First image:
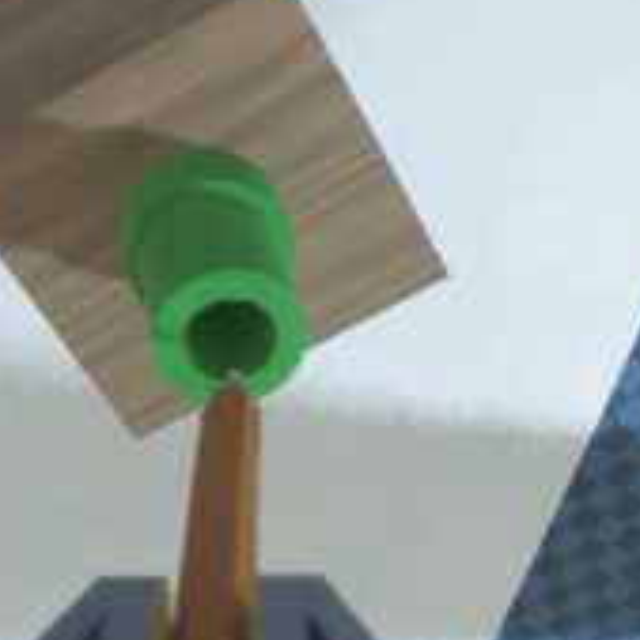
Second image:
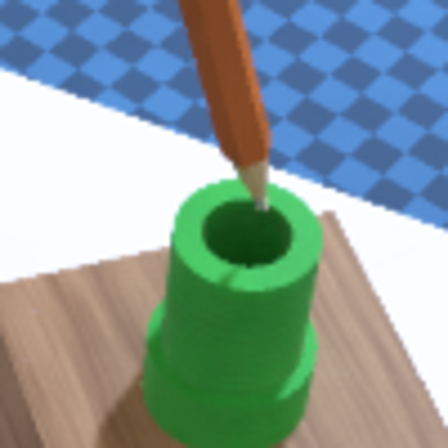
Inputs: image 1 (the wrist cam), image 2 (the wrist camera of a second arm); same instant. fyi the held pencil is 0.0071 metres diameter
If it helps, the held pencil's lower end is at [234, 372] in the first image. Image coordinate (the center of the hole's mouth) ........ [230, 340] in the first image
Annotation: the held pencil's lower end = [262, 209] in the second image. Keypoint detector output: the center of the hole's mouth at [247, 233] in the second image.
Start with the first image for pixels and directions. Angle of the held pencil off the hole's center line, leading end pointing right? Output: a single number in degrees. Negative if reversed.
+6
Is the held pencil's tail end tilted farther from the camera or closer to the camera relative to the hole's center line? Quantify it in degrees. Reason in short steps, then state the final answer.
Leading end at [234, 372]
50 mm back along its center line: [220, 543]
If it were straight, that would be at [295, 637]
The difference has a component of 96.3 px closer to the camera
At about 7.62 px/mm, that's 96.3 / 7.62 = 12.6 mm
Its tail end leans asin(12.6 / 50) = 15° that way, so its leading end points farther from the camera
Final answer: closer, 15°
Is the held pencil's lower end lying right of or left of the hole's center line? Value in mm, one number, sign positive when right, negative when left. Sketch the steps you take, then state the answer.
Leading end at [234, 372], hole at [230, 340]
Gap along the axis ≈ 5.4 mm
Pushed straight in, it lands at [229, 351]
Its miss has a component of 2.9 px left
Scale that way ≈ 7.67 px/mm
Offset = 2.9 / 7.67 = 0.4 mm
Final answer: -0.4
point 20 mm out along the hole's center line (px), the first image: [250, 426]
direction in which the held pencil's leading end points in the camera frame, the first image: [0.01, -0.40, 0.92]
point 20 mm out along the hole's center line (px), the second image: [261, 131]
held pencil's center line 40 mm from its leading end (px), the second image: [212, 18]
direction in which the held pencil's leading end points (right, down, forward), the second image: [0.26, 0.55, 0.79]
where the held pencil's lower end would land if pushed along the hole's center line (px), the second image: [259, 235]
